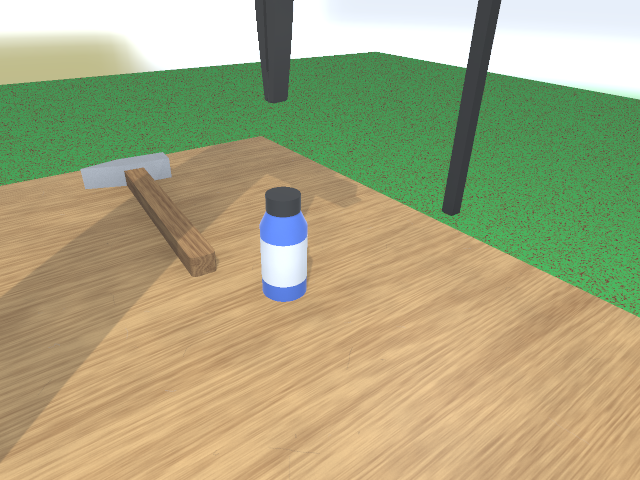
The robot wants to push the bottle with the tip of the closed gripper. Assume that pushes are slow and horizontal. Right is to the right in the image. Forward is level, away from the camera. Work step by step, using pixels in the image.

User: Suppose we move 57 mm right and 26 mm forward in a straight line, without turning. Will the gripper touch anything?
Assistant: Path of the gripper's tip: (276, 101) to (351, 95)
Height above the table: 159 mm to 159 mm
Nothing is in the way.
Answer: No.
